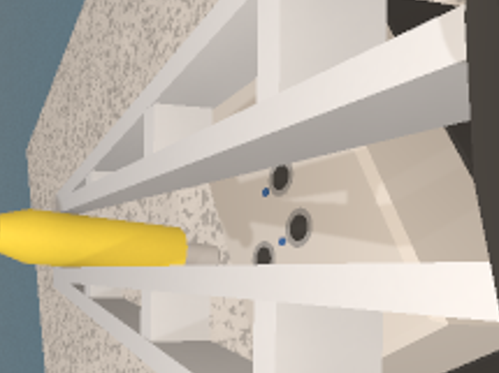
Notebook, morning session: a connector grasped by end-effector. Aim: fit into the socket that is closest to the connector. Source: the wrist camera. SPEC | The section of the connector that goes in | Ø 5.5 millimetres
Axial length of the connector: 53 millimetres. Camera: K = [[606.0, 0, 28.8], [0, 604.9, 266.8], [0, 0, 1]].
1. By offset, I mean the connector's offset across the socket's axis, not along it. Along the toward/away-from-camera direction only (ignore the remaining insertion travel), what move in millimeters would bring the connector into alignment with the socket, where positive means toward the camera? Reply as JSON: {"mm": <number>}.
{"mm": 1.9}
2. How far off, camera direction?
1.9 mm too far from the camera.
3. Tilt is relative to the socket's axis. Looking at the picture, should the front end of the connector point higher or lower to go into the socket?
higher
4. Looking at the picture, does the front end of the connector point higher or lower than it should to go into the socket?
lower
